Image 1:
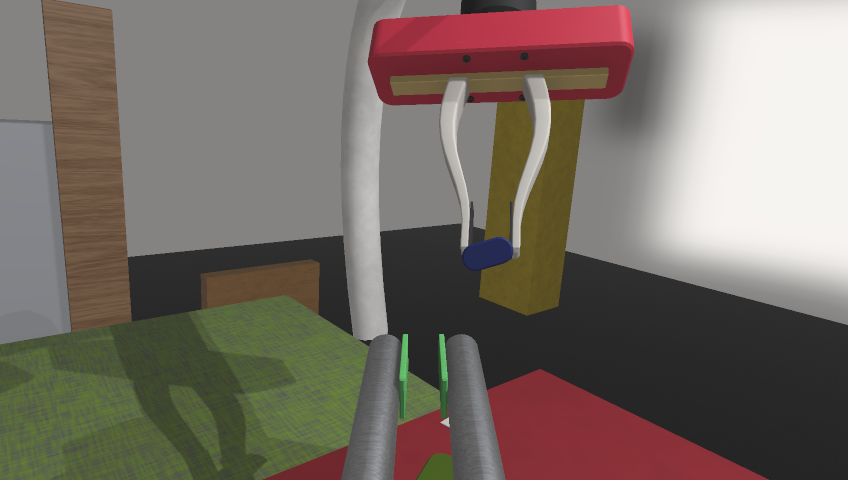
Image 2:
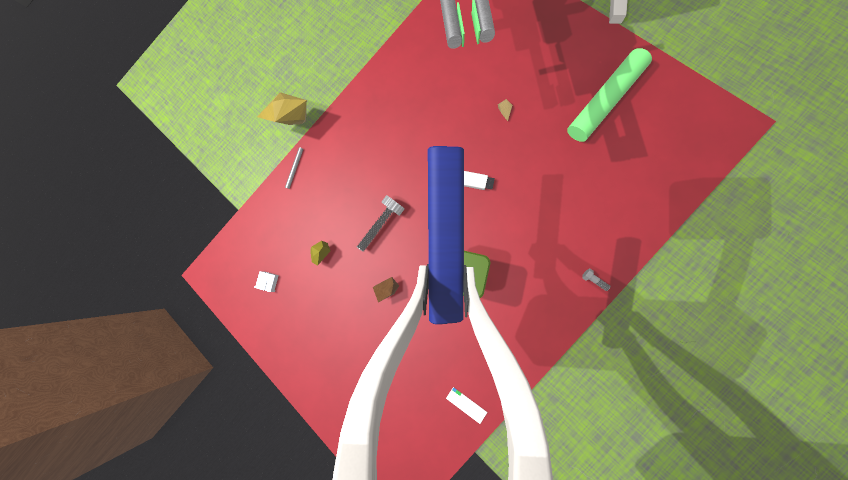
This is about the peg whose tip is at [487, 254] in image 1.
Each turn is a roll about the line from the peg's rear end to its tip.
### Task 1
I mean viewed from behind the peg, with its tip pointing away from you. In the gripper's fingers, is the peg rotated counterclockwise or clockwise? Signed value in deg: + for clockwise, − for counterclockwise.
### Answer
17
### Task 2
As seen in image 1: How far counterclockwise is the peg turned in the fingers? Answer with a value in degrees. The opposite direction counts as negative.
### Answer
17
